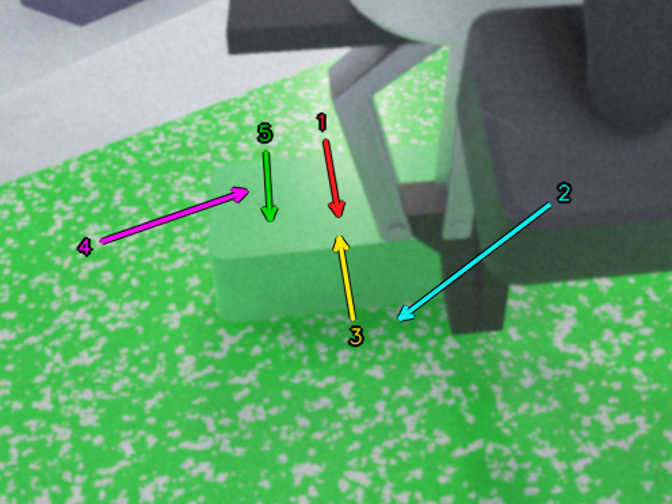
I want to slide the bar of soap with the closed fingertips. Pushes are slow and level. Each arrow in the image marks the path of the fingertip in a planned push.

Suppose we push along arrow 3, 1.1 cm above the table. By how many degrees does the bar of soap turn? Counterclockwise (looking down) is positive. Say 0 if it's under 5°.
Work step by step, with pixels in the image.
The push goes from (352, 318) to (339, 238).
In the image, it goes mostly up.
The center of mass is at (341, 227).
The push's line passes through the center of mass.
Pushing up, through the center of mass, slides it with almost no turn.
Answer: 0
